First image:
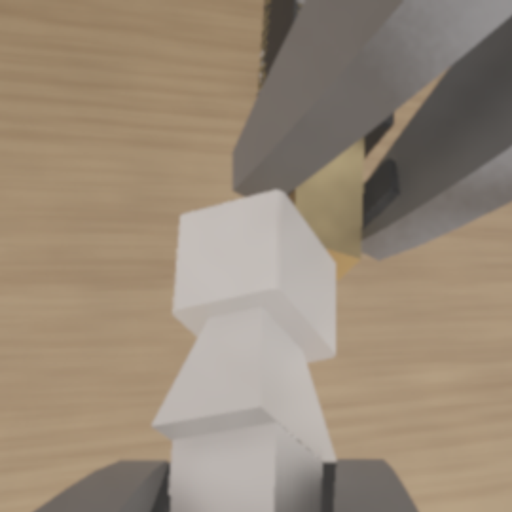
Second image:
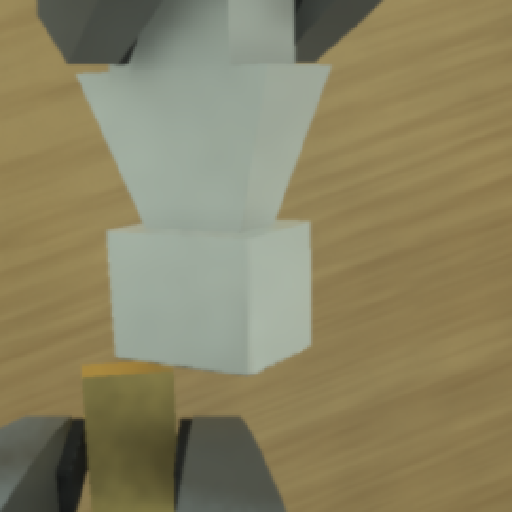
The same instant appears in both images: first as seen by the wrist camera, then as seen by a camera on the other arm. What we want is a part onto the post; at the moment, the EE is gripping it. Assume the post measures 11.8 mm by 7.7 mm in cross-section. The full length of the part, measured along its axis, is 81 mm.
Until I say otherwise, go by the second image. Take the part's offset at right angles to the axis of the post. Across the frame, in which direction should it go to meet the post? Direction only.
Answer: left
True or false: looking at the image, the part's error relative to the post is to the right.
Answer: True
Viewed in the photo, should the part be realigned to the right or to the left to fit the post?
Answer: Left
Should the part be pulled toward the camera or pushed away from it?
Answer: pushed
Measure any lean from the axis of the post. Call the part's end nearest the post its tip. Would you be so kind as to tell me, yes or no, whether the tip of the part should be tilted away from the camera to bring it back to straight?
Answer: No
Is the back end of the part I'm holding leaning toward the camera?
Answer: Yes.
